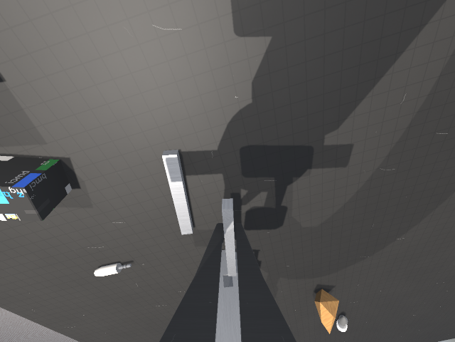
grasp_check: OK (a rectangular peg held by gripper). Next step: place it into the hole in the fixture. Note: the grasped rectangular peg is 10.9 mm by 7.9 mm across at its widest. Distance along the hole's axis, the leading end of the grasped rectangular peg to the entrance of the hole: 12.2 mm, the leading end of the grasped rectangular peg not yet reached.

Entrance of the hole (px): (228, 280)
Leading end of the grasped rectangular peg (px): (232, 270)
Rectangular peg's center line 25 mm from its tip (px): (231, 255)
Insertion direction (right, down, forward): [0.00, 0.84, 0.55]
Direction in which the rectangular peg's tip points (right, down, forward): [0.05, 0.83, 0.55]
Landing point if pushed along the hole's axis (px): (232, 276)
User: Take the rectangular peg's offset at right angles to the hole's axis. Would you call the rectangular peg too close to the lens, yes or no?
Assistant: No
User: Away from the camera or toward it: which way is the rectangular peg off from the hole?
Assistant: away
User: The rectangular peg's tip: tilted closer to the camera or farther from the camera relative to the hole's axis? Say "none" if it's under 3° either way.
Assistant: none
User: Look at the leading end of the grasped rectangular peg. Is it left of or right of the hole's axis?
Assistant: Right
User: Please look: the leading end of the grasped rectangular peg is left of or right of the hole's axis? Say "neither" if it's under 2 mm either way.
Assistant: Right
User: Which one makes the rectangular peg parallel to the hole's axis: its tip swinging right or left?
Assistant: Left
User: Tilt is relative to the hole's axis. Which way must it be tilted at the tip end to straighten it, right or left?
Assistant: left
